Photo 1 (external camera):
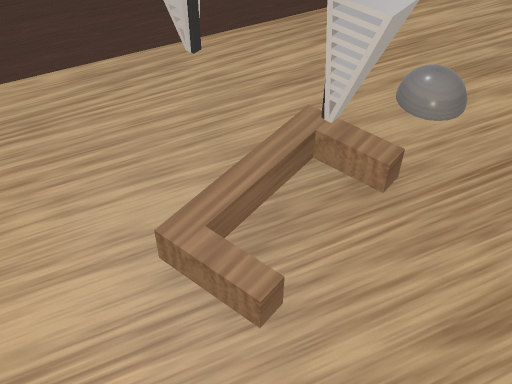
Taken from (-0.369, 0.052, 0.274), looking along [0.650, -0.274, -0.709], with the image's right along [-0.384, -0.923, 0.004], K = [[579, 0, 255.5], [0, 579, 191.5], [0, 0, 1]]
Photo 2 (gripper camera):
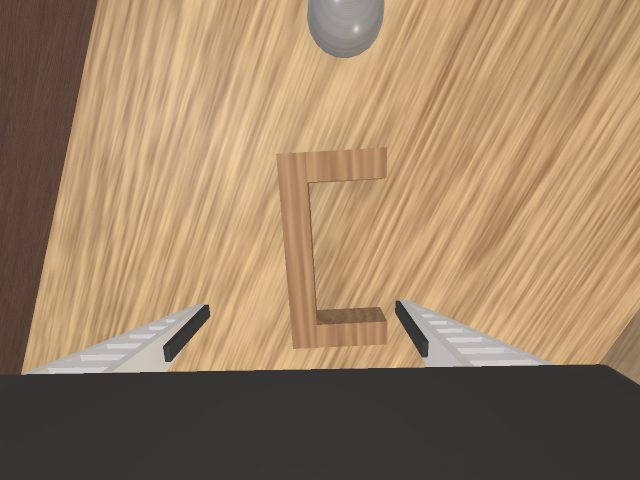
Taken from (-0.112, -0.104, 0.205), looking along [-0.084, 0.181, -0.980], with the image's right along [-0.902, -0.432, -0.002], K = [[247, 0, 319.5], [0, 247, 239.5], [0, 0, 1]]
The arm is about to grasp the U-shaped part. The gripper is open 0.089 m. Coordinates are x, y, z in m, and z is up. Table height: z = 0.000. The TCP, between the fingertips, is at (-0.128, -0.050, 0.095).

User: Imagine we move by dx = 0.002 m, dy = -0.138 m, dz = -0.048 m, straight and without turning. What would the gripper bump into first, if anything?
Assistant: Nothing
